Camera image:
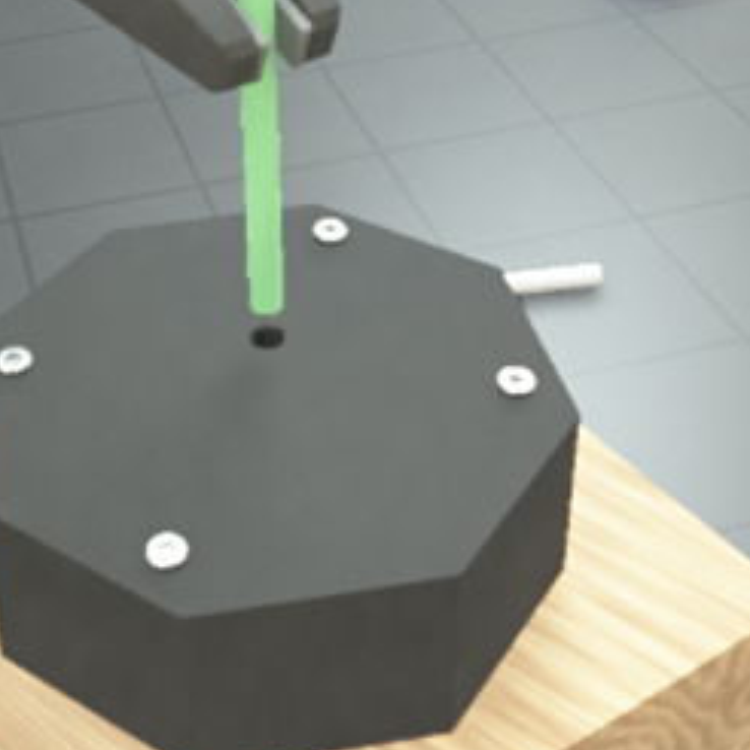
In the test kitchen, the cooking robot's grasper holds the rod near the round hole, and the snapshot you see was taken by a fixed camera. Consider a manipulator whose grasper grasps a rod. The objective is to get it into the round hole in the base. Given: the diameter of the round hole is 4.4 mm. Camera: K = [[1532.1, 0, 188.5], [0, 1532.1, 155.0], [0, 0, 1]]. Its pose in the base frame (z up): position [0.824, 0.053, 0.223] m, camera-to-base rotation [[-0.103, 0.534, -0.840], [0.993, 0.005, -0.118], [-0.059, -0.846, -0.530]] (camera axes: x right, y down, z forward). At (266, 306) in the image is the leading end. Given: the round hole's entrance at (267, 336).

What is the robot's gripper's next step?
It's lined up and straight, so guide it straight in.
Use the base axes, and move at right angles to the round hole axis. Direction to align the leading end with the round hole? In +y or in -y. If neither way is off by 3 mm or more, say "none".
none
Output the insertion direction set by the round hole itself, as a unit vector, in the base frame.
[0.00, 0.00, -1.00]
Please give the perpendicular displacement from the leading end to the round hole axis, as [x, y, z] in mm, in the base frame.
[0.0, 0.0, 0.0]
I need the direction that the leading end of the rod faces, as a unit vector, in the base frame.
[0.00, 0.00, -1.00]
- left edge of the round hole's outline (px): (250, 337)
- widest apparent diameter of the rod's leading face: 32 px
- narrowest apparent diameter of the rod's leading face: 20 px
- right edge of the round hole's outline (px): (284, 336)
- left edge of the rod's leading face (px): (250, 306)
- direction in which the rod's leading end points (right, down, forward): [0.05, 0.85, 0.53]
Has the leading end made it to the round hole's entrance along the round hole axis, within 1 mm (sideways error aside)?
no
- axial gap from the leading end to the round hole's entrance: 5.0 mm
